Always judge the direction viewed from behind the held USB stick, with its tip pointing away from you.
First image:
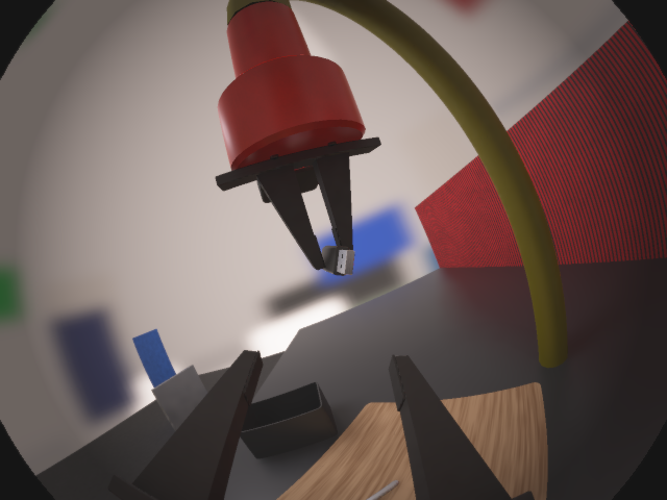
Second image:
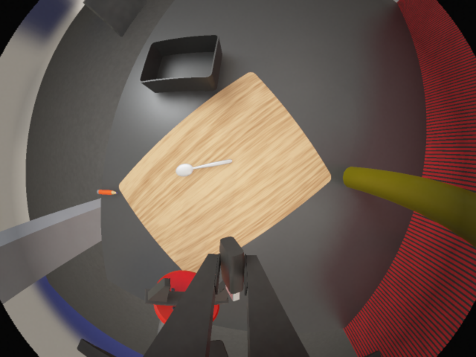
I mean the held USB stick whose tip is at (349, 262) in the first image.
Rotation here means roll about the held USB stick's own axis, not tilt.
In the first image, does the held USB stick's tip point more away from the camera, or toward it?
toward
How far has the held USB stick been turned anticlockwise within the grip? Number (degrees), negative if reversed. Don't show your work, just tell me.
26
